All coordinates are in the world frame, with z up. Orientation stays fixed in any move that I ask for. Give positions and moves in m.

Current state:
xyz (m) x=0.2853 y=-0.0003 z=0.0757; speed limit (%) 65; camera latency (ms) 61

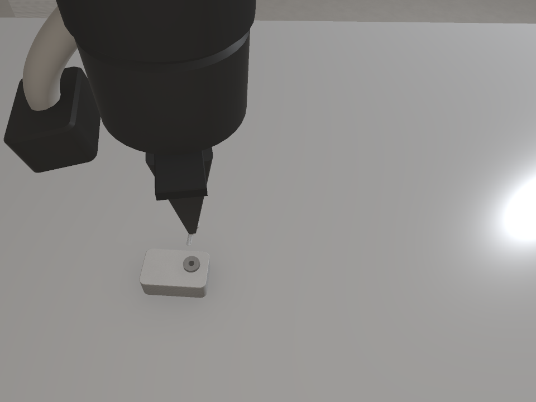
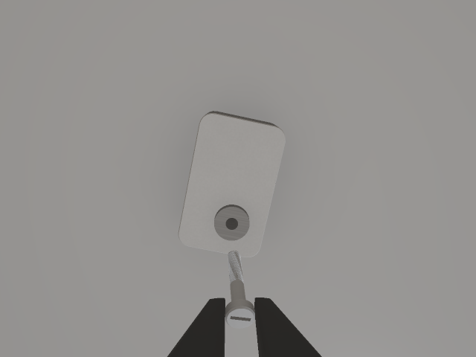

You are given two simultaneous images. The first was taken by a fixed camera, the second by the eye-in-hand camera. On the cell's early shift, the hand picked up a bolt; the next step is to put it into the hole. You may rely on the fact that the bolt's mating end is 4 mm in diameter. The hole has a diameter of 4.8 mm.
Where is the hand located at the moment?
x=0.2853 y=-0.0003 z=0.0757

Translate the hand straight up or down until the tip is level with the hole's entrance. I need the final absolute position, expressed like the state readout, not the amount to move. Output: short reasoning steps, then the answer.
Now at x=0.2853 y=-0.0003 z=0.0757
Move by x=0.0000 y=0.0000 z=-0.0308
x: 0.2853 + 0.0000 = 0.2853
y: -0.0003 + 0.0000 = -0.0003
z: 0.0757 - 0.0308 = 0.0449
So: x=0.2853 y=-0.0003 z=0.0449

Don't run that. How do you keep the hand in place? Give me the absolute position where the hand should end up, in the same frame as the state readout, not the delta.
x=0.2853 y=-0.0003 z=0.0757
